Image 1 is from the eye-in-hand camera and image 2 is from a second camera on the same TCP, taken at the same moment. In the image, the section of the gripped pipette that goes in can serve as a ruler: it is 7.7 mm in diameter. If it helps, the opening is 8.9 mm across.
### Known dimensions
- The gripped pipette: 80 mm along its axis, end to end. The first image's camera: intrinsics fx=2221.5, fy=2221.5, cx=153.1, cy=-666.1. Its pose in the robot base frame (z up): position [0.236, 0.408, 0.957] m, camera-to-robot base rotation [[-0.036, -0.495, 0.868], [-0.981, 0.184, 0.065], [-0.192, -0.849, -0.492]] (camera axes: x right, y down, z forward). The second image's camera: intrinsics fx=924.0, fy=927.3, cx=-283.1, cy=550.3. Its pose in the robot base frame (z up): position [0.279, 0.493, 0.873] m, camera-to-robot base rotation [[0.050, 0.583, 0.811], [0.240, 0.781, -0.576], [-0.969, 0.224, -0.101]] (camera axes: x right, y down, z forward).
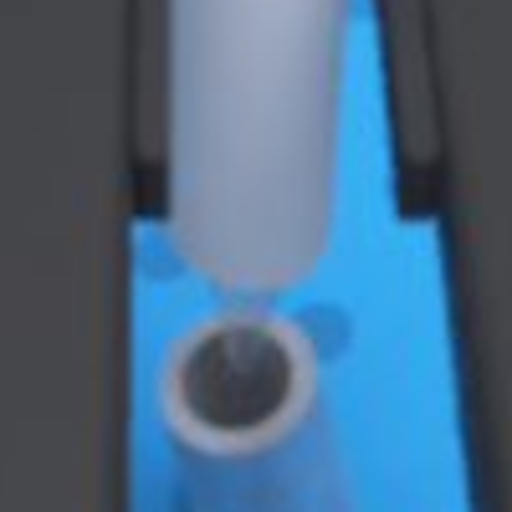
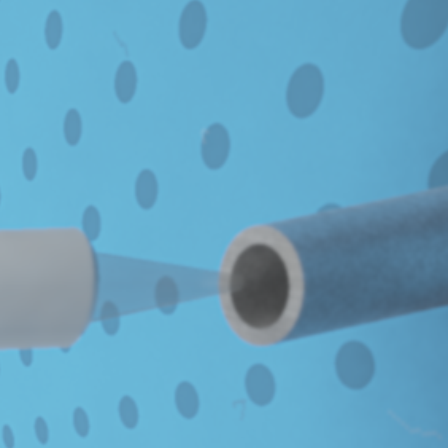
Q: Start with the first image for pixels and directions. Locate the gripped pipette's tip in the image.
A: (243, 366)
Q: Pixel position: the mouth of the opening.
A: (236, 377)
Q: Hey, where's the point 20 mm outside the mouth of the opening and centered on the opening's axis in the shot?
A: (189, 209)
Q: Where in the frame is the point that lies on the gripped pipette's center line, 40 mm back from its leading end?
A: (255, 14)
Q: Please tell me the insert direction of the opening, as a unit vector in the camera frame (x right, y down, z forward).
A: [0.19, 0.85, 0.49]
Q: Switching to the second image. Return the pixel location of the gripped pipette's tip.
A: (239, 282)
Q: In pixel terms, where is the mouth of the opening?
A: (258, 286)
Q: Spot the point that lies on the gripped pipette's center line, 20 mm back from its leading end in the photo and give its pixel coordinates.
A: (53, 289)
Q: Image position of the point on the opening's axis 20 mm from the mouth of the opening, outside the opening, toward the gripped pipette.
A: (83, 324)
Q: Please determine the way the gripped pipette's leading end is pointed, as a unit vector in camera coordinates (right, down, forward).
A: [1.00, -0.04, 0.03]
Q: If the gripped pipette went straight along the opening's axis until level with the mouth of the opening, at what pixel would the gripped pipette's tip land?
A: (255, 279)
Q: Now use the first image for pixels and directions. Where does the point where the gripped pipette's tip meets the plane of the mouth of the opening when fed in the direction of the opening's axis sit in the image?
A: (247, 381)
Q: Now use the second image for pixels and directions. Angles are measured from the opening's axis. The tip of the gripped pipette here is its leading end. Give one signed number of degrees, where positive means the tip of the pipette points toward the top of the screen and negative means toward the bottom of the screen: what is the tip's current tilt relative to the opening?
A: -10
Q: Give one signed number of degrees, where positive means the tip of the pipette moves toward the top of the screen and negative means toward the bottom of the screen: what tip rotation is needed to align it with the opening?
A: 10
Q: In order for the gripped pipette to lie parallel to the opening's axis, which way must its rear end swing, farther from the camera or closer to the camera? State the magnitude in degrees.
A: Closer, 6 degrees
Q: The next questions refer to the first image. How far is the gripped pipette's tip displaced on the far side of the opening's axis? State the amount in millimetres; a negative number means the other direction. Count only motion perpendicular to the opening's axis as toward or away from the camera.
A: -0.5
